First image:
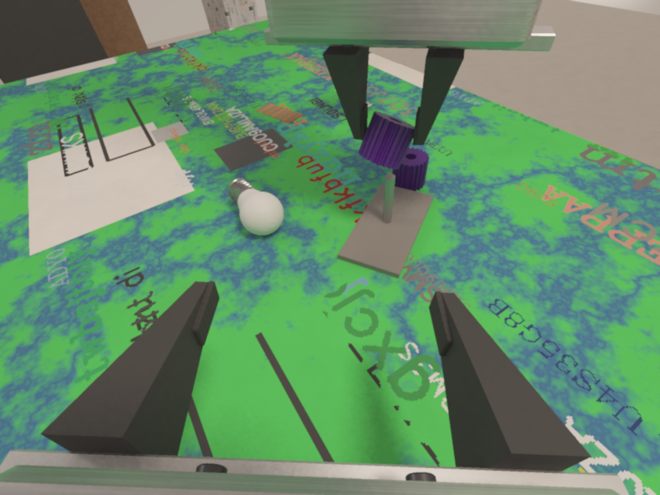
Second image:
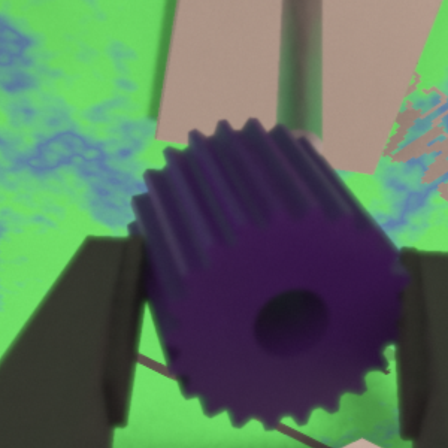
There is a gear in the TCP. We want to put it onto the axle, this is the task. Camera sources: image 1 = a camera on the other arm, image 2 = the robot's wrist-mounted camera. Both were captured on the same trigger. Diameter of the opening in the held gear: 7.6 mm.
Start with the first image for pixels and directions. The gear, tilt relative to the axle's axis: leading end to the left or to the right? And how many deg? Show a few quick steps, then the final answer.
Leading end at (378, 159)
20 mm back along its center line: (393, 124)
If it were straight, that would be at (380, 126)
The difference has a component of 13.5 px to the right
At about 1.94 px/mm, that's 13.5 / 1.94 = 7.0 mm
Its back end leans asin(7.0 / 20) = 20° that way, so its leading end points to the left
Answer: left, 20°

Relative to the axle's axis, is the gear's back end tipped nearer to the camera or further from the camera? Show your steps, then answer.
If it were straight, the gear would be seen about 57° from end-on
It's seen about 77° from end-on
Its back end leans 77 - 57 = 20° further from the camera, so its leading end points nearer to the camera
Answer: further
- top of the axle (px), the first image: (390, 176)
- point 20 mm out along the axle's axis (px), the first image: (392, 145)
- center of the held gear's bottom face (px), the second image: (234, 217)
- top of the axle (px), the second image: (298, 146)
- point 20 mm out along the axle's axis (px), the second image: (295, 279)
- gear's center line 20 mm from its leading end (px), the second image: (284, 310)
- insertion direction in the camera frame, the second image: [0.03, -0.70, 0.72]
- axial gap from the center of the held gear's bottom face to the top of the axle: 11.0 mm
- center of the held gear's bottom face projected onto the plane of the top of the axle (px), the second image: (240, 148)
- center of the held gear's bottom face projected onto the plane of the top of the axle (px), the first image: (377, 176)

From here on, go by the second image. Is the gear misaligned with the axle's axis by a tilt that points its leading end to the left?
yes

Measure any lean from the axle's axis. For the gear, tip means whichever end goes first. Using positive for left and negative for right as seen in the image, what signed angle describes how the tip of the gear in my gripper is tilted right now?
17°
